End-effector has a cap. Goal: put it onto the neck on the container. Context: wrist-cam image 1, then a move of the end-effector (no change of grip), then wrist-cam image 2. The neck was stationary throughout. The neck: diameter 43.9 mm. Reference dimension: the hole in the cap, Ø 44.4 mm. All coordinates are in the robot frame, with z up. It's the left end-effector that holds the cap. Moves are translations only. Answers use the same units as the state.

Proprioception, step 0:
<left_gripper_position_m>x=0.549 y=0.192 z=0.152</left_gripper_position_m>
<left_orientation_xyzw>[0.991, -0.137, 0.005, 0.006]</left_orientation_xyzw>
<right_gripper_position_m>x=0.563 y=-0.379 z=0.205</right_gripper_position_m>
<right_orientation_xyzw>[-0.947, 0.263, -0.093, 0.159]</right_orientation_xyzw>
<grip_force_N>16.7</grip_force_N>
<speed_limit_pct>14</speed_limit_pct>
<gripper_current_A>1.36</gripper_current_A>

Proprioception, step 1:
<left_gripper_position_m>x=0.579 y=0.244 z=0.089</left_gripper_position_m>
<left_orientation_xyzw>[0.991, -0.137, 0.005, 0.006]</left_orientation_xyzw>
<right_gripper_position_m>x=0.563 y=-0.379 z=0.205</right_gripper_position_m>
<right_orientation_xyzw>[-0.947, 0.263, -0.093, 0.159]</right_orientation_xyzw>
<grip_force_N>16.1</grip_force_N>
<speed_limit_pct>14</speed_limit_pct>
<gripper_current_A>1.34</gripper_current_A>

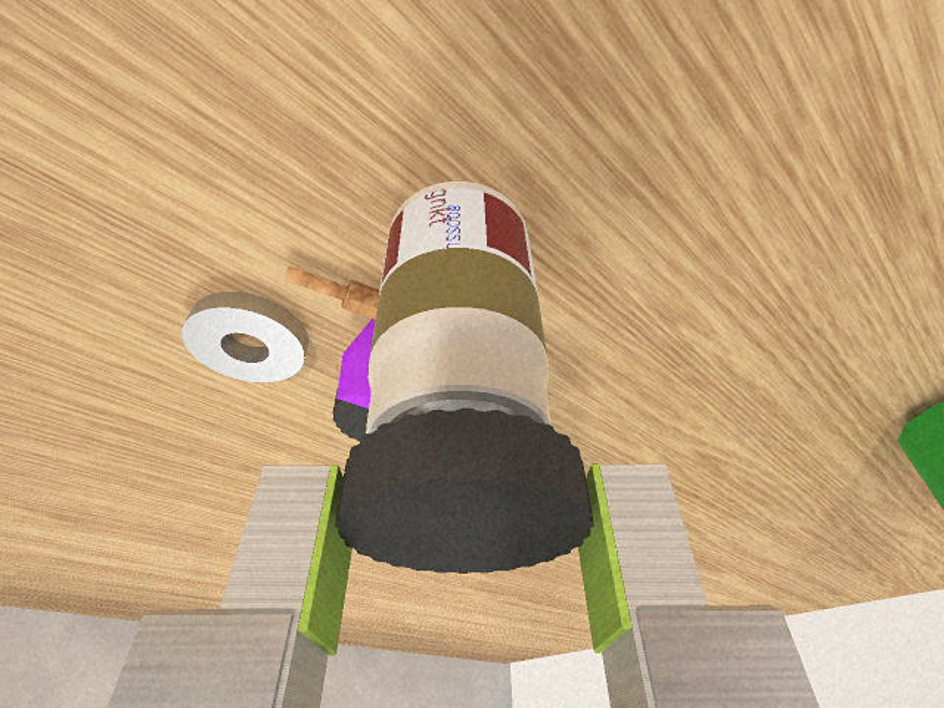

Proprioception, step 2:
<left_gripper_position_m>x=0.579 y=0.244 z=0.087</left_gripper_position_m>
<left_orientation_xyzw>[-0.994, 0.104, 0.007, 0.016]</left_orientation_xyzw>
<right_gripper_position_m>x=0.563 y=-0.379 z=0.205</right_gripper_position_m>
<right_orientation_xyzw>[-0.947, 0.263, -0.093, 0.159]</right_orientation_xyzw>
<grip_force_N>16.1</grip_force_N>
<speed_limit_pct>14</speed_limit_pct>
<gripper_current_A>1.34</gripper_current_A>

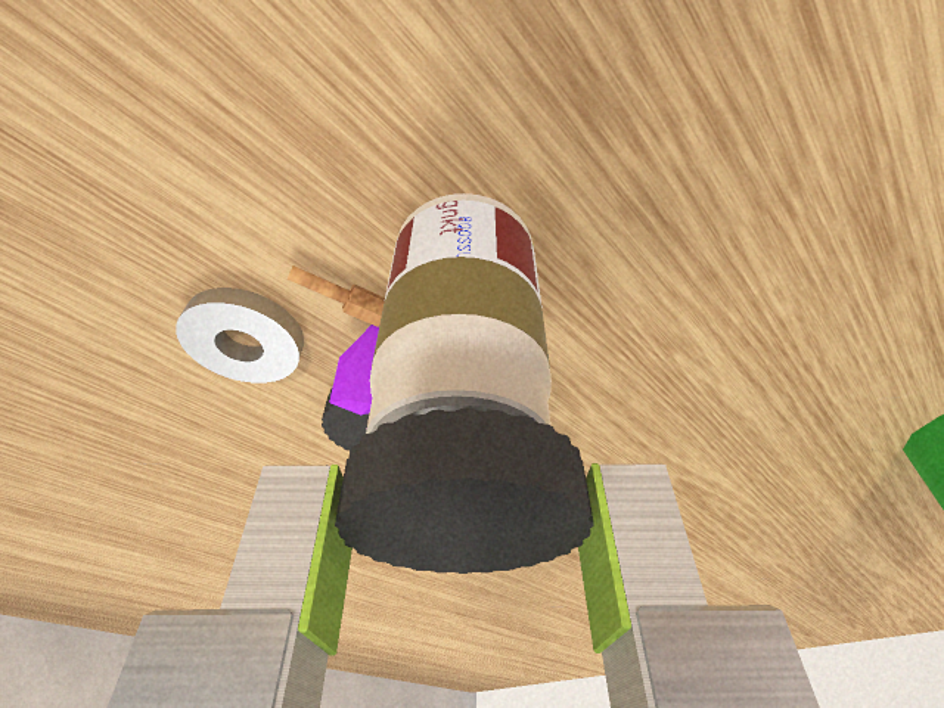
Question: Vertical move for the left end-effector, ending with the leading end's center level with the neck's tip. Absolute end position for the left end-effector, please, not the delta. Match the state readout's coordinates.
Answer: x=0.579 y=0.244 z=0.078
